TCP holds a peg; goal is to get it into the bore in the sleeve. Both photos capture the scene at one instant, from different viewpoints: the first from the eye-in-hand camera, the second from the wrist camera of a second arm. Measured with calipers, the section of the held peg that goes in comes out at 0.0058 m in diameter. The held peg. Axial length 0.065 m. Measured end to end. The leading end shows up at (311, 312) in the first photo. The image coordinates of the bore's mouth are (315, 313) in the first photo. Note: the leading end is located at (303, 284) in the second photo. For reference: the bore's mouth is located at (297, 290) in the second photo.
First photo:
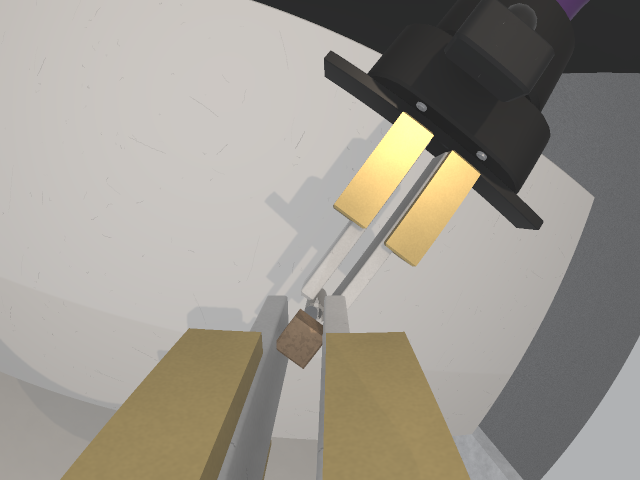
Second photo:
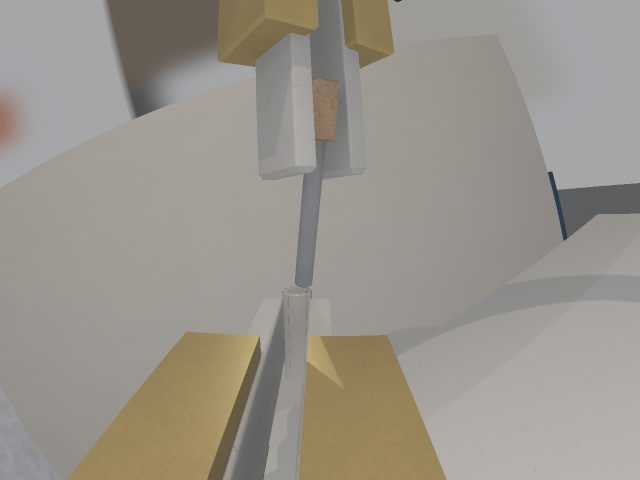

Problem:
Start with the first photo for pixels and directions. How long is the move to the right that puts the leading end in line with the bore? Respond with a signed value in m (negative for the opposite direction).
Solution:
+0.0018
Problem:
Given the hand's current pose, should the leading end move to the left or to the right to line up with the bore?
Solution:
right
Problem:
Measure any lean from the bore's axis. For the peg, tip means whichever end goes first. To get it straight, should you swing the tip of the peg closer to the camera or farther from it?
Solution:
closer
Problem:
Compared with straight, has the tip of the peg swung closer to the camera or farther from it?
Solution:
farther
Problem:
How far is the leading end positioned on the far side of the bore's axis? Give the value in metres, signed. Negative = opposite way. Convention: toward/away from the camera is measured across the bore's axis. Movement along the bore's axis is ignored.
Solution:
-0.0011
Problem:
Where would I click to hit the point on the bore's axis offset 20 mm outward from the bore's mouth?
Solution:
(313, 328)
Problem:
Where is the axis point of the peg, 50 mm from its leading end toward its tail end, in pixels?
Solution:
(303, 333)
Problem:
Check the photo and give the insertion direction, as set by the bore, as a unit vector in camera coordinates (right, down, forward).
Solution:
[0.03, -0.09, 1.00]
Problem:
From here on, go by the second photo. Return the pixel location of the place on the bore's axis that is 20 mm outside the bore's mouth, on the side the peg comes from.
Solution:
(296, 230)
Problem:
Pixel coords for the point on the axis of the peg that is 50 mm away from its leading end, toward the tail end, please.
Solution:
(317, 129)
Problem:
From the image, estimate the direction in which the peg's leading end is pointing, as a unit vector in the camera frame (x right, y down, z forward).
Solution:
[-0.10, 0.95, 0.29]
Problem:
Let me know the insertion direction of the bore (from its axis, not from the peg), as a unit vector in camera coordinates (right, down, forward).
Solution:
[0.00, 0.99, 0.16]
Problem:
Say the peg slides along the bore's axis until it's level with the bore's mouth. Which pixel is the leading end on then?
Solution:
(303, 290)
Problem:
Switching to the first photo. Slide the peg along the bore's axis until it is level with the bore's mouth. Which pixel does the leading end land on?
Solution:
(311, 310)
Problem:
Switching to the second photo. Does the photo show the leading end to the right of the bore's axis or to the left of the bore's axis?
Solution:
right
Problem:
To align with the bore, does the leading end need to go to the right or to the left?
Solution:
left
